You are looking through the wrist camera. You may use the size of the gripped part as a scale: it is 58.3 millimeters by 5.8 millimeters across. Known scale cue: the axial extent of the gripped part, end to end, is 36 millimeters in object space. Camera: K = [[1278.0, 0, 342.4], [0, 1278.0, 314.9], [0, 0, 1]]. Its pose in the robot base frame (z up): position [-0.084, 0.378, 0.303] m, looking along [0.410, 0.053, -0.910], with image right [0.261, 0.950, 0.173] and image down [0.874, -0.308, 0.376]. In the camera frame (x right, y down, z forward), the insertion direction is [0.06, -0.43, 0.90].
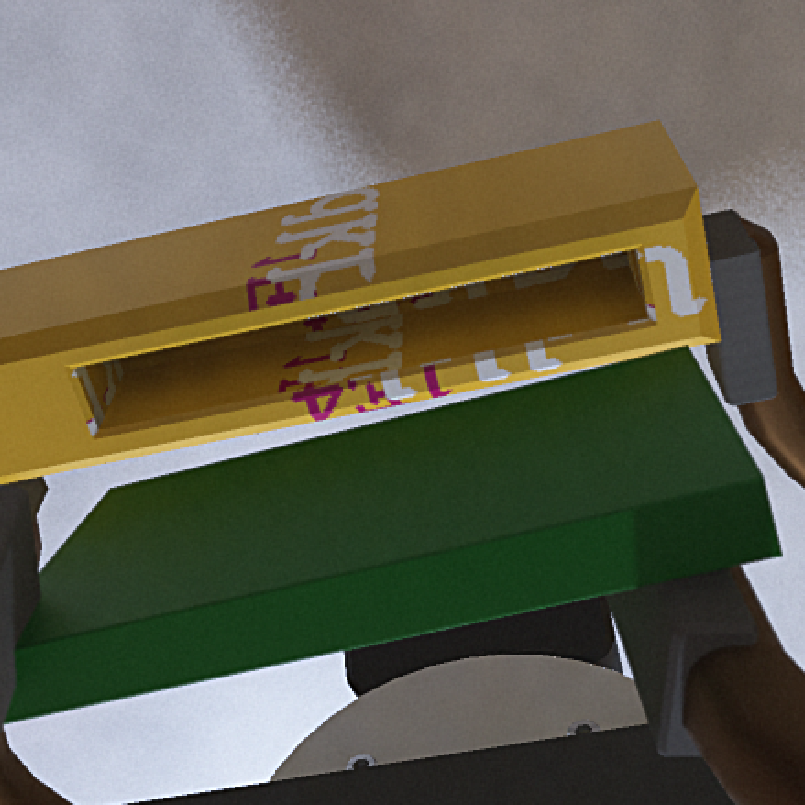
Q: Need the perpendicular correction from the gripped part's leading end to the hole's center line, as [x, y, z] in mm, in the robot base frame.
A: [-5.5, -3.2, -0.8]

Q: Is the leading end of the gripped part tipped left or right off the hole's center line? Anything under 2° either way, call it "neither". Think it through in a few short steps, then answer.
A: Leading end at [395, 446]
30 mm back along its center line: [362, 574]
If it were straight, that would be at [388, 652]
The difference has a component of 31.2 px left
At about 13.29 px/mm, that's 31.2 / 13.29 = 2.3 mm
Its rear end leans asin(2.3 / 30) = 4° that way, so its leading end points right
Final answer: Right

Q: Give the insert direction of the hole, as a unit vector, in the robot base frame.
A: [0.01, 0.23, -0.97]

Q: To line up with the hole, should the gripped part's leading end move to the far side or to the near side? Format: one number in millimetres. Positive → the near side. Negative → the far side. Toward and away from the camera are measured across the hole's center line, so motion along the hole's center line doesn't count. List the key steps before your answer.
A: Leading end at [395, 446], hole at [354, 346]
Gap along the axis ≈ 12.5 mm
Pushed straight in, it lands at [397, 384]
Its miss has a component of 35.3 px to the far side
Scale that way ≈ 8.4 px/mm
Offset = 35.3 / 8.4 = 4.2 mm
Final answer: 4.2

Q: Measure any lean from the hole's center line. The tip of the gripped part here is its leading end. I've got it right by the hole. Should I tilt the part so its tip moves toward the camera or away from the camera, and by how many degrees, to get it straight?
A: Tip toward the camera, 12°

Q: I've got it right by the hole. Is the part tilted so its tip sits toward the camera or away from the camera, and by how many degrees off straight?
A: Tip away from the camera, 12°

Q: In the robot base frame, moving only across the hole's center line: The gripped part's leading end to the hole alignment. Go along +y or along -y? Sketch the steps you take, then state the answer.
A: Move right ≈ -4.8 mm, along [0.31, 0.92, 0.22]
Move to the far side ≈ -4.2 mm, along [0.95, -0.30, -0.06]
y: -4.8 × 0.92 + -4.2 × -0.3 = -3.2 mm
Final answer: -y

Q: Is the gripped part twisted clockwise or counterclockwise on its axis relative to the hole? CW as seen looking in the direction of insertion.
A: Counterclockwise

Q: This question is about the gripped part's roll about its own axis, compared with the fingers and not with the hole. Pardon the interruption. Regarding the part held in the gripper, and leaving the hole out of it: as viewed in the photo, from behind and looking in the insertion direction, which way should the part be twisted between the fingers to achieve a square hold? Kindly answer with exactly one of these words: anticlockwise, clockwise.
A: clockwise

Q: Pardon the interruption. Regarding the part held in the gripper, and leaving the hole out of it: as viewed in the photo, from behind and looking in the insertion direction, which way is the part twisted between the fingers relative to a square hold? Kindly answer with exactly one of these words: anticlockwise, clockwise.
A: anticlockwise

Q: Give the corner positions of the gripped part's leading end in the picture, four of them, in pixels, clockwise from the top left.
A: [110, 487], [687, 344], [701, 402], [128, 539]

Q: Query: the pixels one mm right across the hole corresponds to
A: 9.5

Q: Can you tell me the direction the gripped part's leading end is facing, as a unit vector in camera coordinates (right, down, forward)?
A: [0.12, -0.22, 0.97]
